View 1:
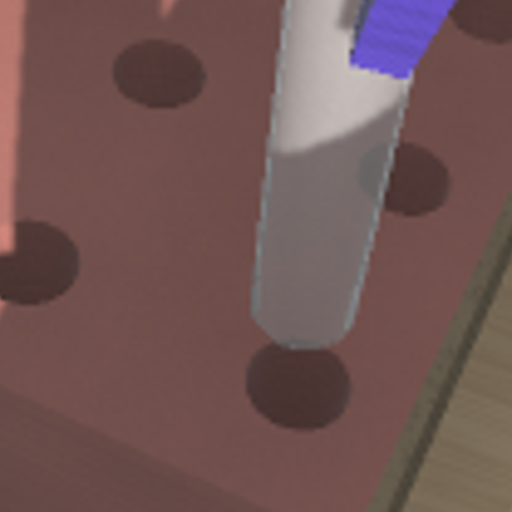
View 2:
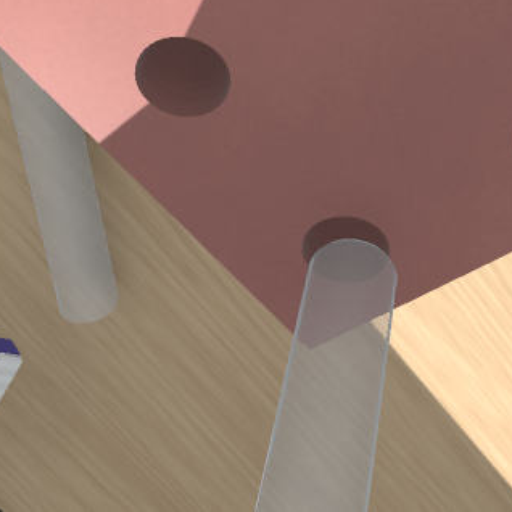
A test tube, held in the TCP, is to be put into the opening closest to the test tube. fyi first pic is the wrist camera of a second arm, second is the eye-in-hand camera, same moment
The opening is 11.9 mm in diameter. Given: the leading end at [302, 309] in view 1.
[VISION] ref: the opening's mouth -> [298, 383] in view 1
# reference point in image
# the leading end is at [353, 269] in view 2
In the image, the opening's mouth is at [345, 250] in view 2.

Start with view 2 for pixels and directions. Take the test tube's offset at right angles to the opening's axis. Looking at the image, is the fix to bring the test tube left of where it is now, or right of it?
The fix is to bring it left.

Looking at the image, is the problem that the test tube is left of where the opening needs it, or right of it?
It's right of it.

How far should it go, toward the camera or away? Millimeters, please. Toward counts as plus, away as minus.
-4.2 mm

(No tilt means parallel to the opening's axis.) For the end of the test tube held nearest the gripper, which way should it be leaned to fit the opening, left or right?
right

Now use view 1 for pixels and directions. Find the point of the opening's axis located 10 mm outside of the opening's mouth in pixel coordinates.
[313, 333]

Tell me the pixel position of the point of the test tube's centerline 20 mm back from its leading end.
[322, 195]

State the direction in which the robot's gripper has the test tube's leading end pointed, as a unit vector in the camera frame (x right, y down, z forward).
[-0.06, 0.52, 0.85]

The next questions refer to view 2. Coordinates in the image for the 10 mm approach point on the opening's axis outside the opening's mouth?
[341, 303]

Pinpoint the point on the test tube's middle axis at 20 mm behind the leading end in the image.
[332, 389]

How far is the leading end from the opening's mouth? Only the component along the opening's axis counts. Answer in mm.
8.1 mm

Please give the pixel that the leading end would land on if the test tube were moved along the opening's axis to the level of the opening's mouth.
[356, 227]

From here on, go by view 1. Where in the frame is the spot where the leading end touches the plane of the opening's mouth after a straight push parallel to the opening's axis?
[290, 350]
